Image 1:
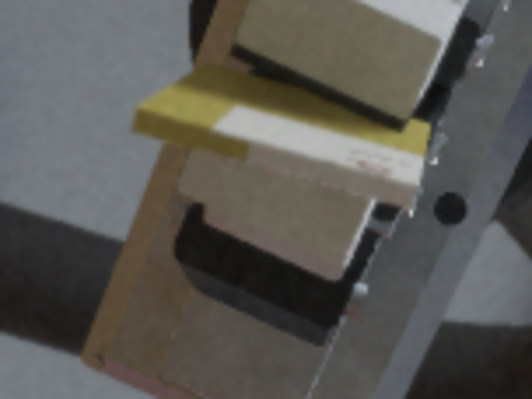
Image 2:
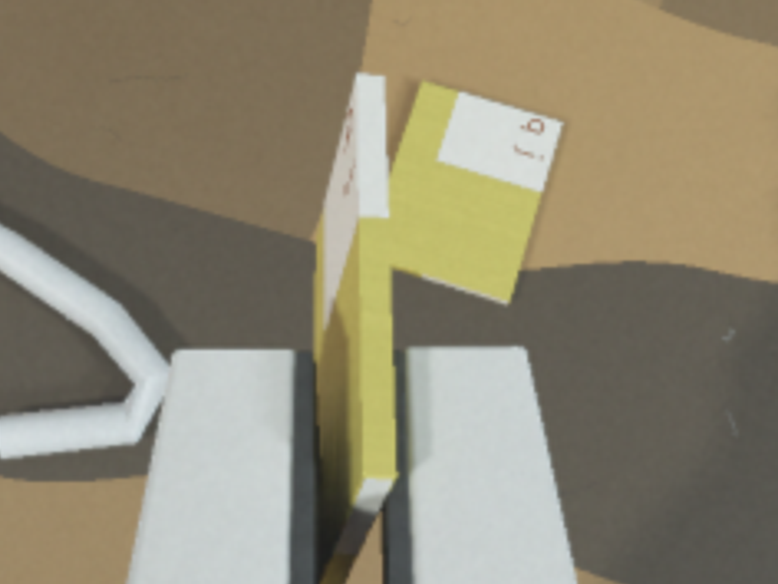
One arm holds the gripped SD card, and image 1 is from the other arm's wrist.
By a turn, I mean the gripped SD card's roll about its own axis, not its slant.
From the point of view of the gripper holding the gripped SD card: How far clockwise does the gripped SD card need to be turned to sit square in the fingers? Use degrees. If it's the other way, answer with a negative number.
-9
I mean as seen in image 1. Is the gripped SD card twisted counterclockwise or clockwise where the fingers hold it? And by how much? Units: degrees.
counterclockwise, 9°
